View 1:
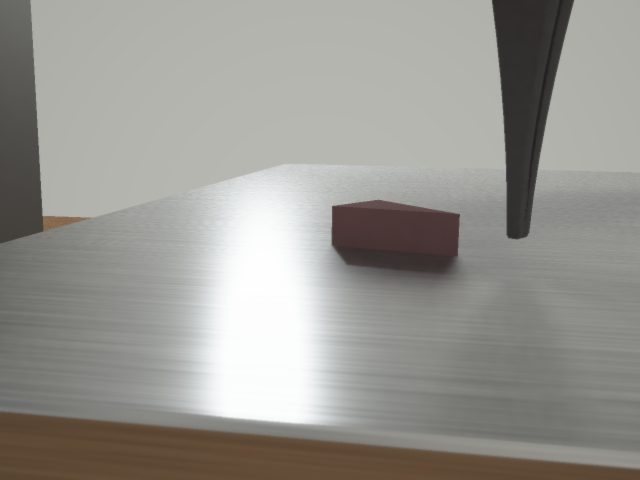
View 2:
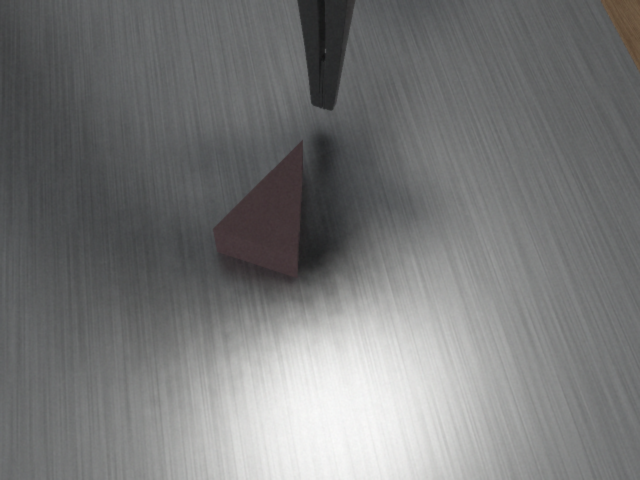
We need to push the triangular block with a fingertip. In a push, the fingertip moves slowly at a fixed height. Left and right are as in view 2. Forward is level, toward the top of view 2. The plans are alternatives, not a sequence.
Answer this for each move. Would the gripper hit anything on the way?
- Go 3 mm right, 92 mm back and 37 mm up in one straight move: No.
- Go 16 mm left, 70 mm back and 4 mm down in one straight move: Yes.
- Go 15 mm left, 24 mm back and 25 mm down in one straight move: Yes.
